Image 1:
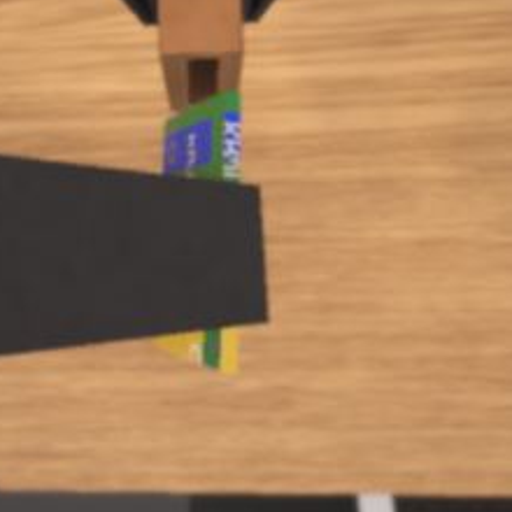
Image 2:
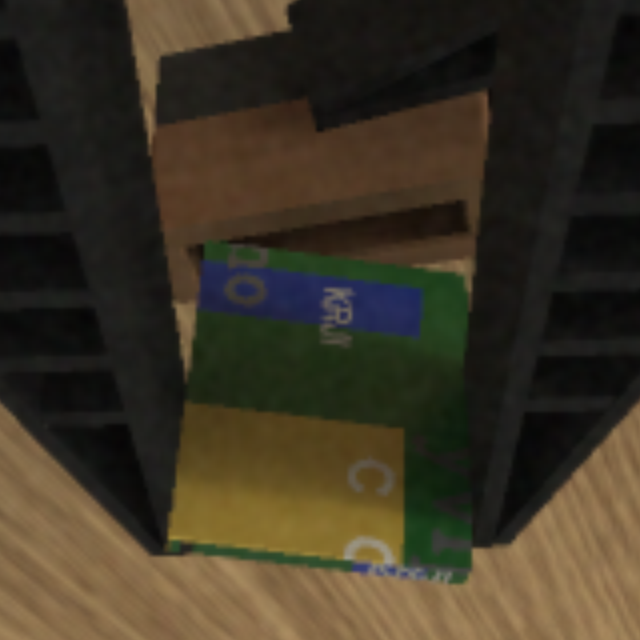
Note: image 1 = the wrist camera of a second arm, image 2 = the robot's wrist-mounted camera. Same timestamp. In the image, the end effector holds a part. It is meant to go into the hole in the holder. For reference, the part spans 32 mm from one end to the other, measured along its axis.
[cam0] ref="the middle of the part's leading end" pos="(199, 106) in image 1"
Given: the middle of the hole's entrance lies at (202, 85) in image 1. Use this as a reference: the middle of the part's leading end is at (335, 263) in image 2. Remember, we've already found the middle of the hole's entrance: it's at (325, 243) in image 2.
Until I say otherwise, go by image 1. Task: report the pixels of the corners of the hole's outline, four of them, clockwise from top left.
(184, 59), (218, 59), (216, 106), (189, 107)
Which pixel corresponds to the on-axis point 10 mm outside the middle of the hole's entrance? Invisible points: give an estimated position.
(204, 157)
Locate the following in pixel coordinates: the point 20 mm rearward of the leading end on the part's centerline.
(194, 258)
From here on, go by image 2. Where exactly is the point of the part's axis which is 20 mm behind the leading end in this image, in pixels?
(325, 439)
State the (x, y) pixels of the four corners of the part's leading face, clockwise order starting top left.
(205, 238), (466, 272), (461, 288), (203, 254)
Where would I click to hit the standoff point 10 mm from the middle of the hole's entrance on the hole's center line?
(325, 327)
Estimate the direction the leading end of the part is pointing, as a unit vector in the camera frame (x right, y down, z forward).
[0.06, -0.84, 0.54]
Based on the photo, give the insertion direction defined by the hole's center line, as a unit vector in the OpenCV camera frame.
[0.01, -0.86, 0.51]
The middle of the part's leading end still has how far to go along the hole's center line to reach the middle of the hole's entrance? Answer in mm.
3 mm
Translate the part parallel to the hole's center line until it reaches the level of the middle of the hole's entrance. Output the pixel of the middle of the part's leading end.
(334, 237)
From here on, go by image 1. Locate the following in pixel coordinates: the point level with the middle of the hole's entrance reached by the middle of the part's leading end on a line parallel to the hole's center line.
(198, 84)
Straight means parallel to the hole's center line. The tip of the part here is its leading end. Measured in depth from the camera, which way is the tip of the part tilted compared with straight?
Toward the camera
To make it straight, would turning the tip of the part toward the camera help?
No
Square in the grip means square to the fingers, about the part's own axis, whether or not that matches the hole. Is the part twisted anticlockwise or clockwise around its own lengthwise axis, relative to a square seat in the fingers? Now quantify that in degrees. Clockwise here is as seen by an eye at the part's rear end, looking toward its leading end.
9° clockwise
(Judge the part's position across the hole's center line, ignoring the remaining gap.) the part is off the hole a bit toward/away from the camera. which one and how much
toward, 1 mm
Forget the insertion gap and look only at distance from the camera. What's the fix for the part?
Move it away from the camera.
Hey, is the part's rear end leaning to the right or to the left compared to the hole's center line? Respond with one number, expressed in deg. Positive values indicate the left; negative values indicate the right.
+3
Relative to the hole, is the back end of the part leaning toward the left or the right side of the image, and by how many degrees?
Toward the left side, 3 degrees
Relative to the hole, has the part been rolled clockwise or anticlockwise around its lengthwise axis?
Clockwise
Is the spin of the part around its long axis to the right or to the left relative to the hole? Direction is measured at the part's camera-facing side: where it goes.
Right
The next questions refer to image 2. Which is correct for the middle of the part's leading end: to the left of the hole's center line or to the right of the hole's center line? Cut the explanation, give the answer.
Right
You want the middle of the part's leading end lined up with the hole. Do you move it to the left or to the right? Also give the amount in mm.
1 mm left
